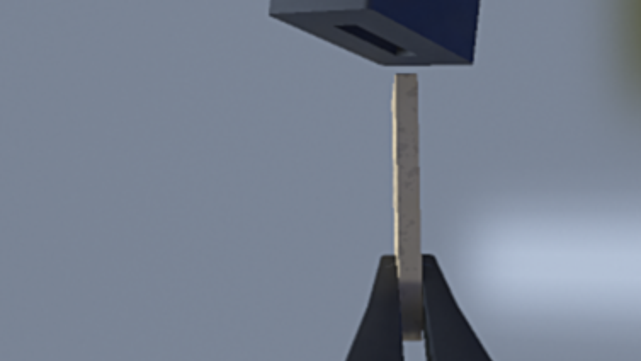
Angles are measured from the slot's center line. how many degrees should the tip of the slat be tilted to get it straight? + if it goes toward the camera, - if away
+4°
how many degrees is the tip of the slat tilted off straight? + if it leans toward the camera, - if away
-4°
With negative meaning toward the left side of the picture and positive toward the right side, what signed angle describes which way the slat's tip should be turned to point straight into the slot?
+7°
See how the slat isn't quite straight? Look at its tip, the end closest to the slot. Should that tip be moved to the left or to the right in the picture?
Right
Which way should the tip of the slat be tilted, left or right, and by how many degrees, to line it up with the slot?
Right, 7 degrees
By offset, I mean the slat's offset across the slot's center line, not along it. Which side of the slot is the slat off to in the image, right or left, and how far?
Right, 5 mm
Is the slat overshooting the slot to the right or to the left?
right
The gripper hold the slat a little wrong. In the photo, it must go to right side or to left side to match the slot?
Left side
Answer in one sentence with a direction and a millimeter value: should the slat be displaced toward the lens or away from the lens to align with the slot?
It should be displaced 12 mm toward the lens.
